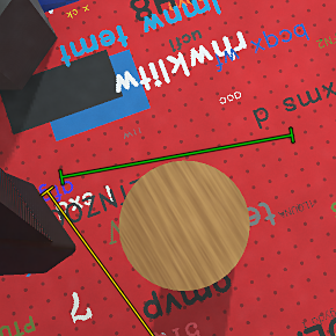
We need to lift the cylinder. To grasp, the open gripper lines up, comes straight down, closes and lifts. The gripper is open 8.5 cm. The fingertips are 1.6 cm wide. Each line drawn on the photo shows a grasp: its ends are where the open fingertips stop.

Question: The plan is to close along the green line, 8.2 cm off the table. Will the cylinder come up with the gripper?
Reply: No
